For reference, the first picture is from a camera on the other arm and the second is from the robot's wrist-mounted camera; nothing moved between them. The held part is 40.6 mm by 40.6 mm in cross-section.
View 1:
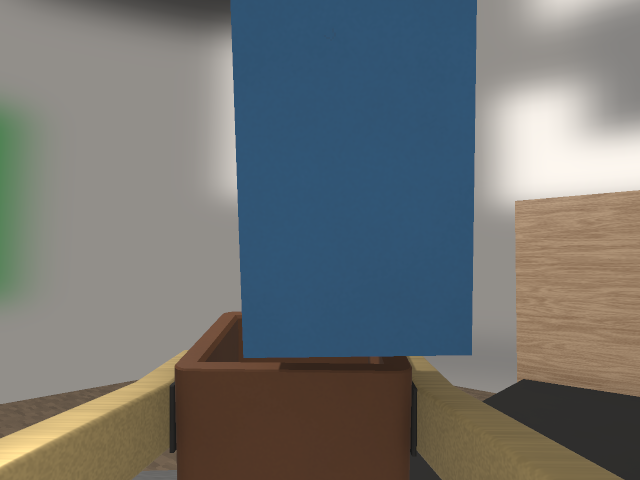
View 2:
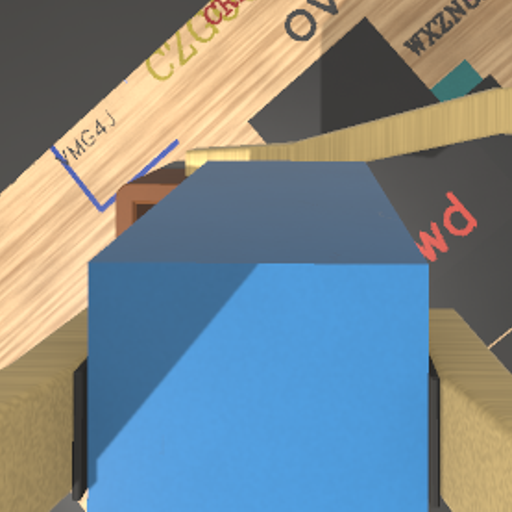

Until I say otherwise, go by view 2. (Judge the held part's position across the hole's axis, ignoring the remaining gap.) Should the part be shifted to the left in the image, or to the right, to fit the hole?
It should be shifted to the left.
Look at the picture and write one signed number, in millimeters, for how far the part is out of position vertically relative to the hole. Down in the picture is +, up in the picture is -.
-12.7 mm
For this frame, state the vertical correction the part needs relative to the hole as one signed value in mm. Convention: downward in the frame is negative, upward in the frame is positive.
-12.7 mm
